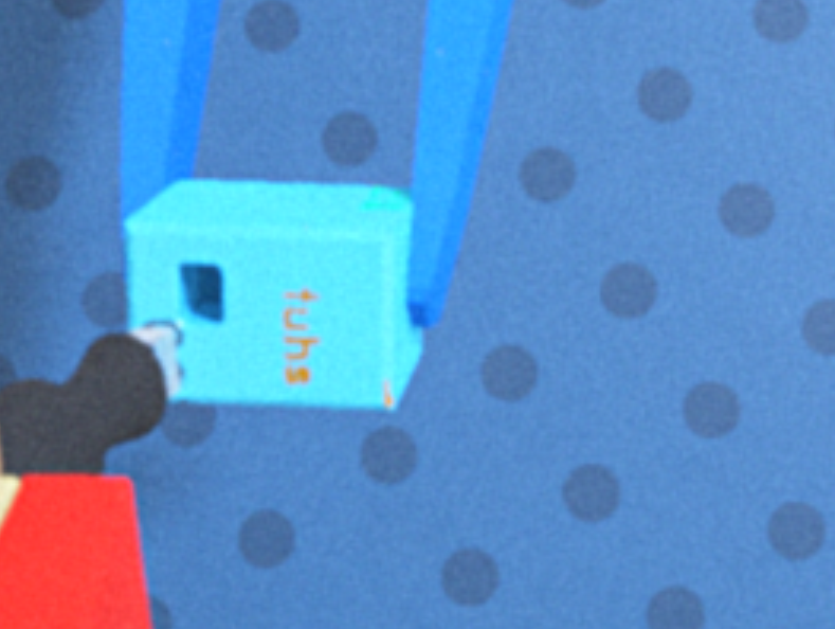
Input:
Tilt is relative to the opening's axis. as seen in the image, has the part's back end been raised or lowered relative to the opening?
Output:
it's been raised.

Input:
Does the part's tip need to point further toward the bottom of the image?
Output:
No

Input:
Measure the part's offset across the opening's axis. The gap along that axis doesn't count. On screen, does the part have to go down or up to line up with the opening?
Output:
Down

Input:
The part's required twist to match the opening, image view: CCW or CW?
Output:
CW

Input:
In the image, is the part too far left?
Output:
No

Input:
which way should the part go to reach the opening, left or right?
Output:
left

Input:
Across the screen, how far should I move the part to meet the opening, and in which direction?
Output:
2.8 mm to the left

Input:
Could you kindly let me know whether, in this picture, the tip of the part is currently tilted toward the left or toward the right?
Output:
The tip is tilted toward the right.

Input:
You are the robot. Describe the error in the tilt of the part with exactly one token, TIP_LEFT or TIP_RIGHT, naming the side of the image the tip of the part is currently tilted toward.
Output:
TIP_RIGHT

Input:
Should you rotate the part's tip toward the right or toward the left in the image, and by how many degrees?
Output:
Toward the left, 2°
